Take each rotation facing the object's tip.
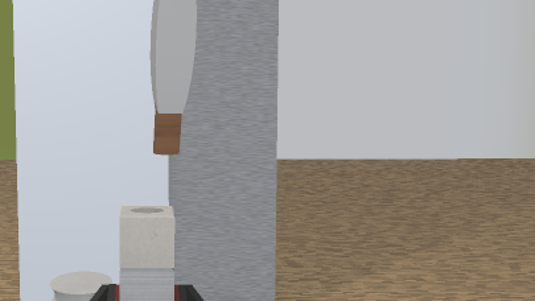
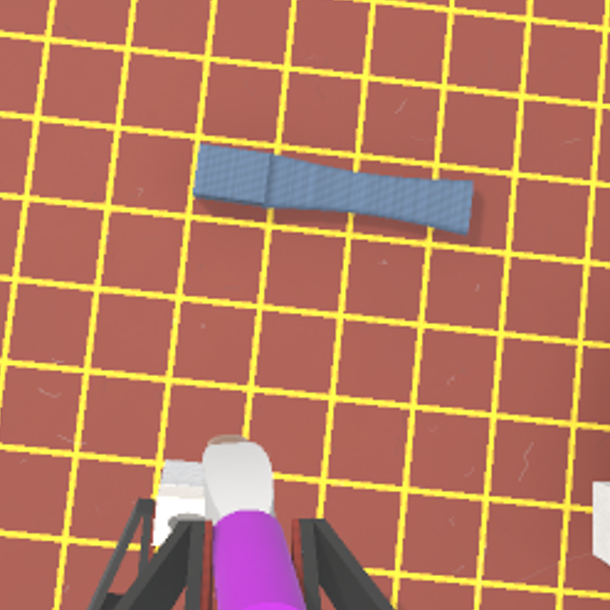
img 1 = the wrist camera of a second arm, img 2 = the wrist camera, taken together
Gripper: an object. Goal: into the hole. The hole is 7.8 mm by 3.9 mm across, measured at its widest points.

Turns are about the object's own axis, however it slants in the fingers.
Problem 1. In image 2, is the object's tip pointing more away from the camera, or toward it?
away
